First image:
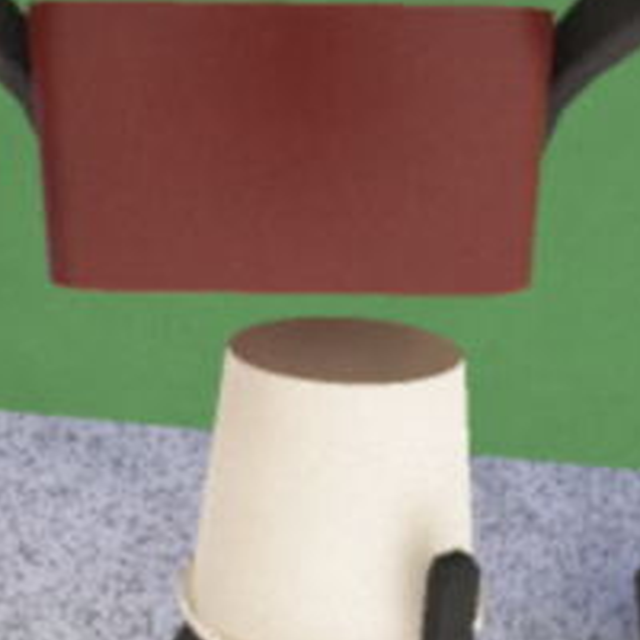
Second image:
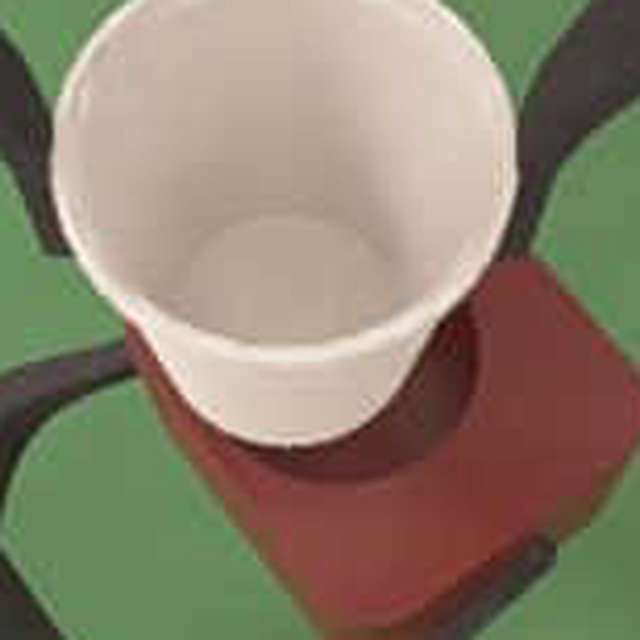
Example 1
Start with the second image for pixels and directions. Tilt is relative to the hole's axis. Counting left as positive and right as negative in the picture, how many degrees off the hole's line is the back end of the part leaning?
-3°
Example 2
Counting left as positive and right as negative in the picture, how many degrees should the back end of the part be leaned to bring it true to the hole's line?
3°
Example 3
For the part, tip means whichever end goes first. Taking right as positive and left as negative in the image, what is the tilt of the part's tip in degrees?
-3°
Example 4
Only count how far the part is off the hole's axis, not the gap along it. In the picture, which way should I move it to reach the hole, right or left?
right
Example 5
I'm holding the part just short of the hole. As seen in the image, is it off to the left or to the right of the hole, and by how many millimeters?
To the left, 6.3 mm
